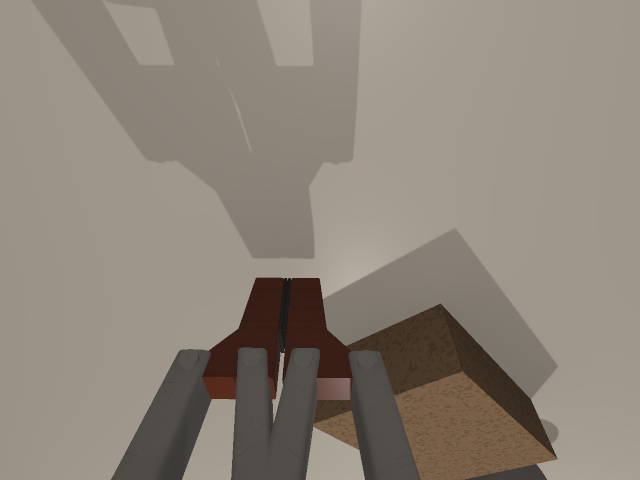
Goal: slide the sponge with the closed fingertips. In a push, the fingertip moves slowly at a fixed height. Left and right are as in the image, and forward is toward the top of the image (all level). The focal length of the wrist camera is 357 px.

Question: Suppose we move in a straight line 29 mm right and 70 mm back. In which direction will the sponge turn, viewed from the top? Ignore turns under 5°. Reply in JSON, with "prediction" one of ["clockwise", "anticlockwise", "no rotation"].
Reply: {"prediction": "anticlockwise"}
